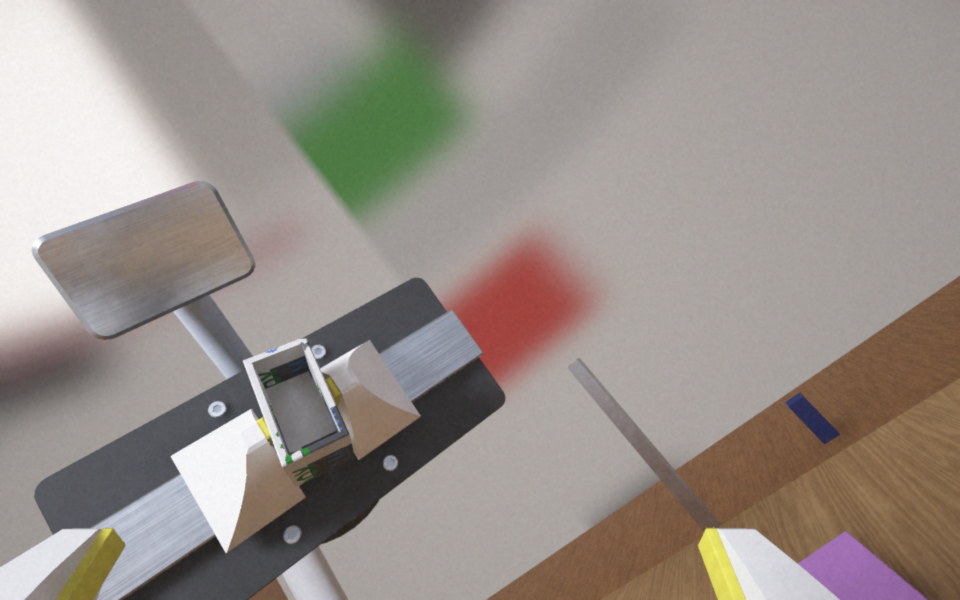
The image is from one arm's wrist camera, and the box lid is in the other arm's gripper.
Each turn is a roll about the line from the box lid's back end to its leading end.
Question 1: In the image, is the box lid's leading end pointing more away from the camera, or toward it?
toward
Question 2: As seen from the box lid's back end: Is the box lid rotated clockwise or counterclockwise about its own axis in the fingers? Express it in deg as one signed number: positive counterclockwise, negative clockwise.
9
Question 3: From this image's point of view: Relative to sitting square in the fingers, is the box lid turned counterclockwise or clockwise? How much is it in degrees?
9° clockwise
